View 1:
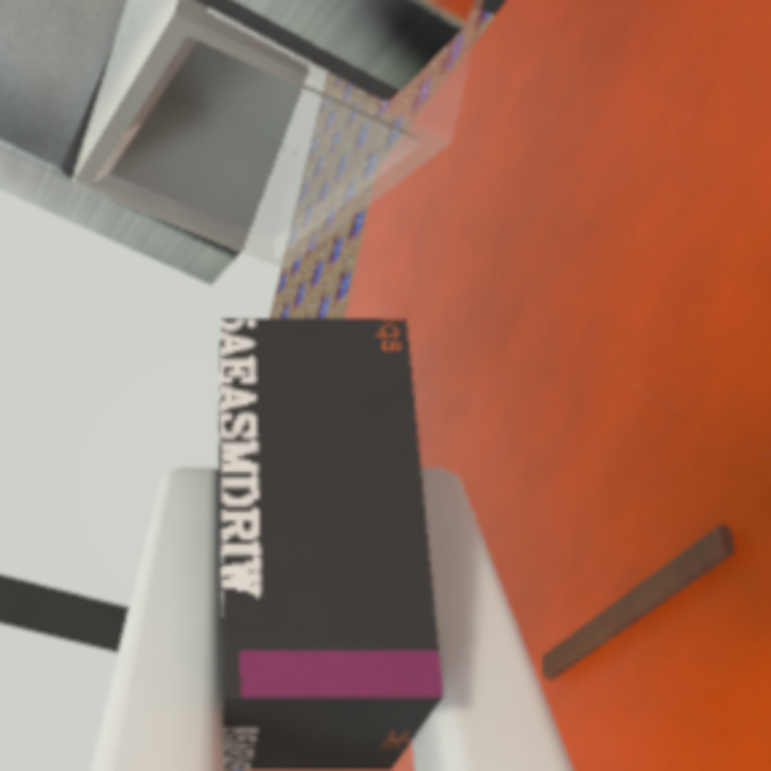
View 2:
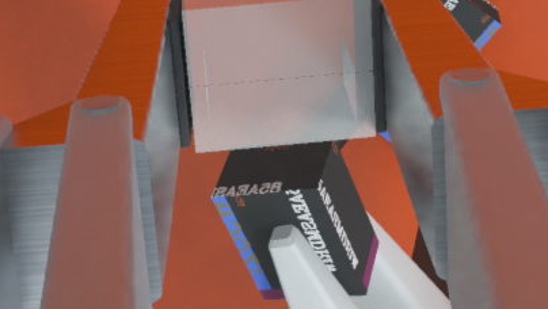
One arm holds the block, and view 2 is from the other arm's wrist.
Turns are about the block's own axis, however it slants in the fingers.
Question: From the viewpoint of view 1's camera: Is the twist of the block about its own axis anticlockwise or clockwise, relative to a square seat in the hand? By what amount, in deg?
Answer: 0°
